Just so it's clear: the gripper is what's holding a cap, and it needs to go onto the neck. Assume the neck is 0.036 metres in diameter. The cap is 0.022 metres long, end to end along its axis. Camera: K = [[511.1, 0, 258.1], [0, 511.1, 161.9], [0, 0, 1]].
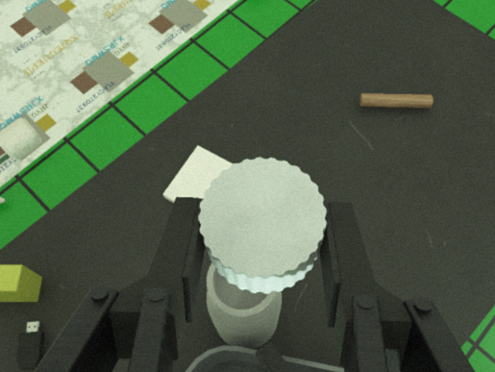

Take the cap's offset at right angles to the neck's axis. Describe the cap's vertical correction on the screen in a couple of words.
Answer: Move it up

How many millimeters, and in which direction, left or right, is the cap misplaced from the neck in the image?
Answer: 9.8 mm, right

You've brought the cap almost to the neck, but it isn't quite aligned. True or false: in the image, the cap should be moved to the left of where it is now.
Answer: True

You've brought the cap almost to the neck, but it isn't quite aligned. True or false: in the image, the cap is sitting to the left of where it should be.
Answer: False
